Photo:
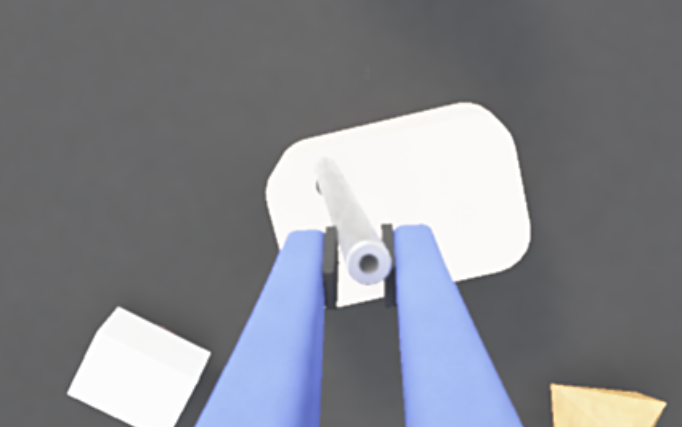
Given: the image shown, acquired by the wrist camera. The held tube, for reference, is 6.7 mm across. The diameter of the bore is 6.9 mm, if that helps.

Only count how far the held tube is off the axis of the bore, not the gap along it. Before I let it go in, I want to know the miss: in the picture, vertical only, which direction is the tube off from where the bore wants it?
Up
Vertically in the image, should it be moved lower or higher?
Lower
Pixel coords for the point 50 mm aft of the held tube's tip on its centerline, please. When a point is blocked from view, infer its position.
(337, 194)
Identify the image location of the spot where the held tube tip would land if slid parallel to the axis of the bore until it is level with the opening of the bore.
(326, 167)
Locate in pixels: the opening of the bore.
(327, 185)
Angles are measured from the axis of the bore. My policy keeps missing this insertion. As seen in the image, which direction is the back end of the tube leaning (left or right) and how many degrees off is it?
Right, 6 degrees
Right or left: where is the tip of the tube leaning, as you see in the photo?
left
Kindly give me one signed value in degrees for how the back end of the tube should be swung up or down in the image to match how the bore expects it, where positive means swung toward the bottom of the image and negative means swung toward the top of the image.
+4°
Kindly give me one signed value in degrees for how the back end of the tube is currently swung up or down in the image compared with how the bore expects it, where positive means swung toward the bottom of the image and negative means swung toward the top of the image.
-4°
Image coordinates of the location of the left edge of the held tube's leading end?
(313, 168)
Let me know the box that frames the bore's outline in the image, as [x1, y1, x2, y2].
[315, 173, 339, 197]
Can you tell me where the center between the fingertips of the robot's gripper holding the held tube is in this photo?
(359, 242)
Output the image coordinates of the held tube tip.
(325, 168)
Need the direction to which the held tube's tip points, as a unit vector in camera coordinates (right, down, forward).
[-0.09, -0.22, 0.97]
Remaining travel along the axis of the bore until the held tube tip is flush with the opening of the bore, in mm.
Can't tell exactly from nearly end-on: roughly 0 to 20 mm. A look from the side would help.
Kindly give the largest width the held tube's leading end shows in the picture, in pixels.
24 px
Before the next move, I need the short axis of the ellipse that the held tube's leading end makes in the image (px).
24 px
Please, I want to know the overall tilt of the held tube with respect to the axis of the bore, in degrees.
7°
